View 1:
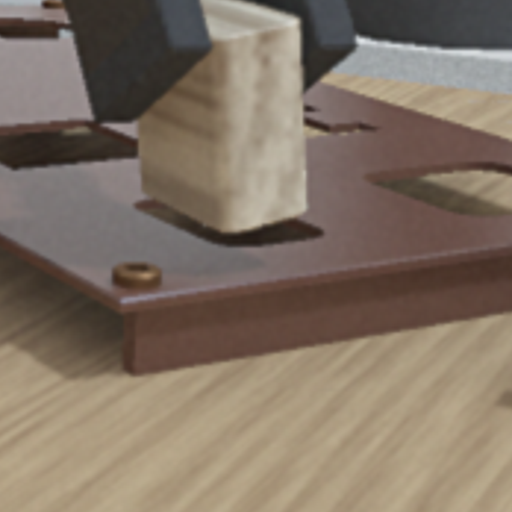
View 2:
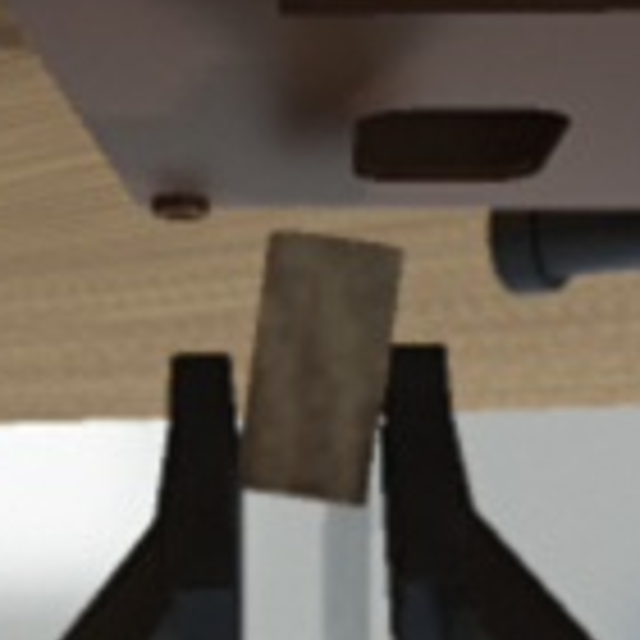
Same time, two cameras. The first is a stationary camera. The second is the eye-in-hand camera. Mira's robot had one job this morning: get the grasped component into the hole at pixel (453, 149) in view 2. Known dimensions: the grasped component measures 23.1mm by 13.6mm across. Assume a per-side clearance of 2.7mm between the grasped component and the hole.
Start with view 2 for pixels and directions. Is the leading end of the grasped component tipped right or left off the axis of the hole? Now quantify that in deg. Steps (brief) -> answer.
Leading end at (335, 254)
20 mm back along its center line: (308, 445)
If it were straight, that would be at (333, 447)
The difference has a component of 25.5 px left
At about 9.37 px/mm, that's 25.5 / 9.37 = 2.7 mm
Its back end leans asin(2.7 / 20) = 8° that way, so its leading end points right
=> right, 8°
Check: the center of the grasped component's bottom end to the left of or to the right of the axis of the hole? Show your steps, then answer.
Leading end at (335, 254), hole at (453, 149)
Gap along the axis ≈ 7.1 mm
Pushed straight in, it lands at (336, 184)
Its miss has a component of 116.4 px left
Scale that way ≈ 10.13 px/mm
Offset = 116.4 / 10.13 = 11.5 mm
=> left
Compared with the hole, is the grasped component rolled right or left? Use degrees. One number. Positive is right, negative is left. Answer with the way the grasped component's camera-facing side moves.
1
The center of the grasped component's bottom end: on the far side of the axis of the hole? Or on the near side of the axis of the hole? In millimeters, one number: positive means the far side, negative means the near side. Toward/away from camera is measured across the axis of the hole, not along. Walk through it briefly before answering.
View 2: leading end at (335, 254), hole at (453, 149)
View 1: leading end at (222, 201), hole at (227, 218)
Let g be the gap along the axis, d the offset away from view 2's camera, and s the offset to the right in view 2
s ≈ -11.5 mm
In view 2 it looks 10.1 mm out along the axis: 0.97 g + 0.23 d + 0.01 s = 10.1
In view 1 it looks -0.7 mm across the axis (right is positive): 0.59 d + 0.8 s = -0.7
Solving: g = 7.1 mm, d = 14.4 mm
=> 14.4
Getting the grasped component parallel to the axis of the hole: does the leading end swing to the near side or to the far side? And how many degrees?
far side, 1°
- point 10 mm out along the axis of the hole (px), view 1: (230, 150)
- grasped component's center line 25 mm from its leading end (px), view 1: (211, 17)
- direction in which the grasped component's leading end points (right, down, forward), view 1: [0.06, 0.93, 0.35]
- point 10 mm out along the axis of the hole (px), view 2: (451, 258)
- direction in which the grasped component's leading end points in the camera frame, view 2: [0.14, -0.98, -0.13]
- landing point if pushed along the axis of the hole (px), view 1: (219, 253)
